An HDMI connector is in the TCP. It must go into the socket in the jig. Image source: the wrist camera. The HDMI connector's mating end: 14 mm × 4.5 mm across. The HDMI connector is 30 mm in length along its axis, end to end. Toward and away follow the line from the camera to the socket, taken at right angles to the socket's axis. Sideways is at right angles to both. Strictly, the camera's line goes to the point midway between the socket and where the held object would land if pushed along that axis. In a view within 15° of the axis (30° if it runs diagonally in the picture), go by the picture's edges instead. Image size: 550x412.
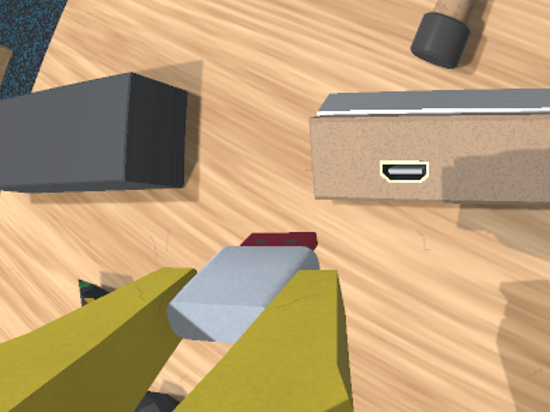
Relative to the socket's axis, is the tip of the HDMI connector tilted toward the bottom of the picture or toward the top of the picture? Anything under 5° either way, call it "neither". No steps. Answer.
Up
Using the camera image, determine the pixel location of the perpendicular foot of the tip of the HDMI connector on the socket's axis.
(285, 242)
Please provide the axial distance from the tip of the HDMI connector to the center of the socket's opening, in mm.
74.0
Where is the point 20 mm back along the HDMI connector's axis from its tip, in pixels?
(245, 291)
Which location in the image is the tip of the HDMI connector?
(285, 242)
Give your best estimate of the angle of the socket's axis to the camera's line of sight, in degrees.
22
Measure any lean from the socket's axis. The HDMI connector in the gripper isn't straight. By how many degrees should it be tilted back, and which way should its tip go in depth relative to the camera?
3°, tip toward the camera
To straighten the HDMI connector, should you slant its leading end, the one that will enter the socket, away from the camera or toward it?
toward
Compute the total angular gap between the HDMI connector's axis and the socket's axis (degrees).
11
